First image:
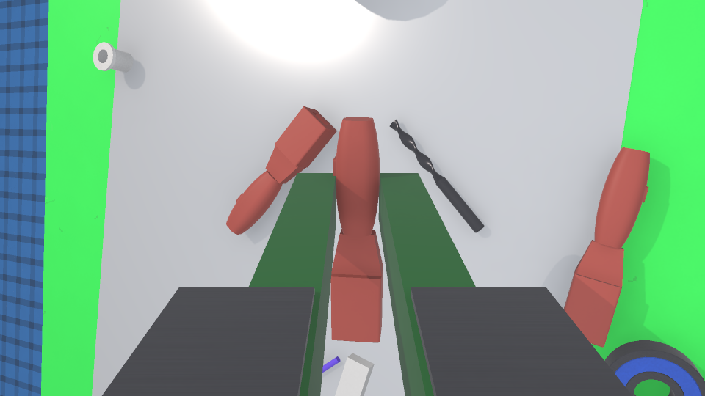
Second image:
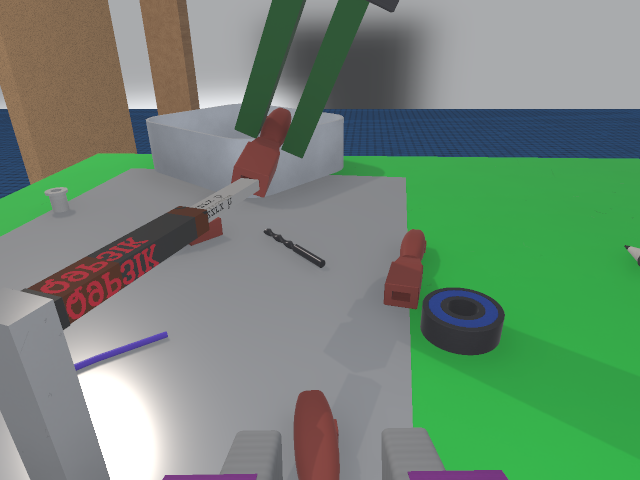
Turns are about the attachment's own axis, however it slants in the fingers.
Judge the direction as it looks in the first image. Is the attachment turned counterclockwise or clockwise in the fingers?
clockwise
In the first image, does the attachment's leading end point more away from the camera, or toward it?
away
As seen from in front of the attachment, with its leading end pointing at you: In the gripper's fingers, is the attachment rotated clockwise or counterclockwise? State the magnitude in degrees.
counterclockwise, 6°
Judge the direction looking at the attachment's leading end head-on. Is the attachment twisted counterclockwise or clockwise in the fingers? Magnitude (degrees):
counterclockwise, 6°
